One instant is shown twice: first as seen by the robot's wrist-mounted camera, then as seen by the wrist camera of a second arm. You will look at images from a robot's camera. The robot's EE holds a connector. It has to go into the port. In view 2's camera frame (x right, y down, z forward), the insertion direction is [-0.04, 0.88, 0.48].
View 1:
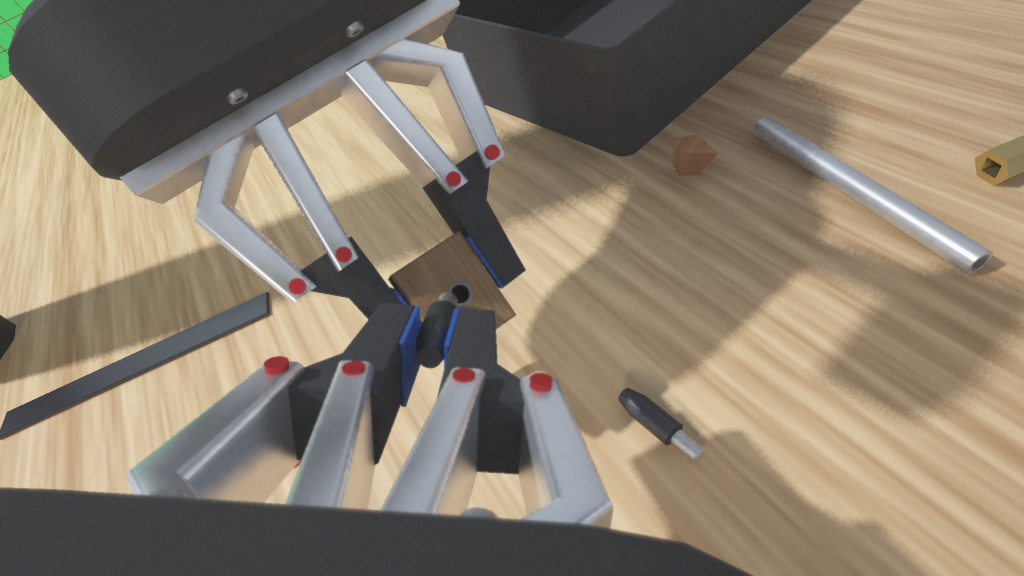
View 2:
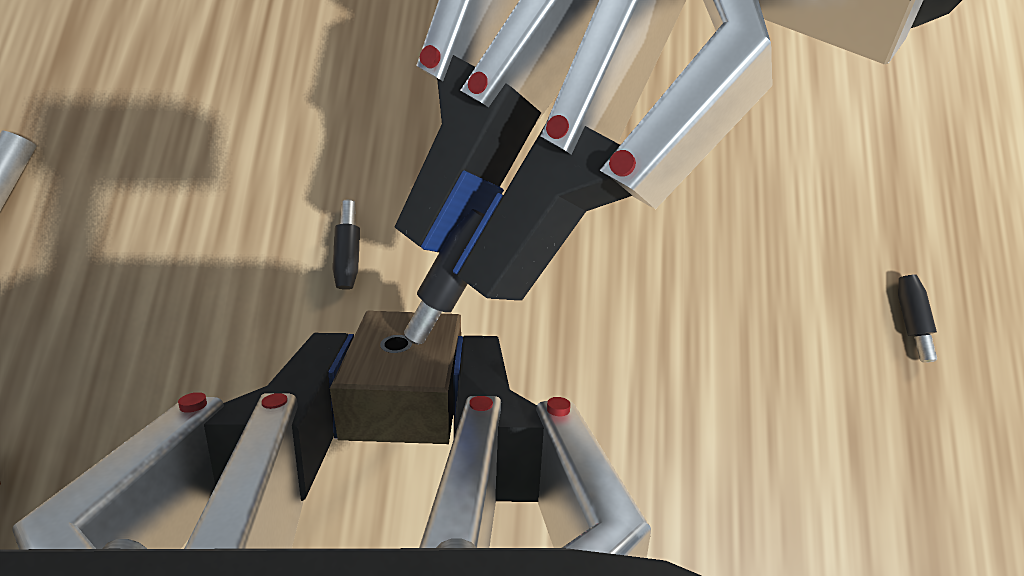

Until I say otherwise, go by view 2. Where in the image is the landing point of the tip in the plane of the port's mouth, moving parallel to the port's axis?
(412, 346)
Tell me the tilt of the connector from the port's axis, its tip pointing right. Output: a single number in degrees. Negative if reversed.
-30.7
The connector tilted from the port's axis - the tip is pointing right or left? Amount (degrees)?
Left, 30.7°
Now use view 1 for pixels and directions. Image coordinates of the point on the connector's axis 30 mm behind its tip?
(432, 348)
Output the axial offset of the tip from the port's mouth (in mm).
1.9 mm
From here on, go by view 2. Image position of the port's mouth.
(396, 343)
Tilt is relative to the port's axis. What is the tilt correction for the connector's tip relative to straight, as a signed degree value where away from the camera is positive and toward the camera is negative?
+7.9°
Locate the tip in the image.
(412, 339)
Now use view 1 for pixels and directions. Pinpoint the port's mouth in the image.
(460, 294)
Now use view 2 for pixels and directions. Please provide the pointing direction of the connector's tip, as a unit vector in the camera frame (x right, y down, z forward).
[-0.51, 0.84, 0.21]
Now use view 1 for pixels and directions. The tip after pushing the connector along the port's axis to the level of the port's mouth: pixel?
(447, 299)
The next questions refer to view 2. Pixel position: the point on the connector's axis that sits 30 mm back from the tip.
(474, 232)
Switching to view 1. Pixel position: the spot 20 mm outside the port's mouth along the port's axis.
(472, 289)
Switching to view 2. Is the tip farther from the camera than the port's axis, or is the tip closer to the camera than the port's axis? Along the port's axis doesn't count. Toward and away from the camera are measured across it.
Closer
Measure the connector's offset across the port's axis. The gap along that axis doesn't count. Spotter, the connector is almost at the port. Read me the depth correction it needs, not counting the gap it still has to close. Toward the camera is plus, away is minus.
-1.7 mm
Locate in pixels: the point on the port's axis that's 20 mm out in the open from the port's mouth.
(390, 270)
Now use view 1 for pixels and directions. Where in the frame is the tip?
(448, 299)
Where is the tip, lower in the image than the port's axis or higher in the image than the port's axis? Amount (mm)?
Lower, 1.7 mm
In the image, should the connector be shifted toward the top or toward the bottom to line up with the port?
Toward the top
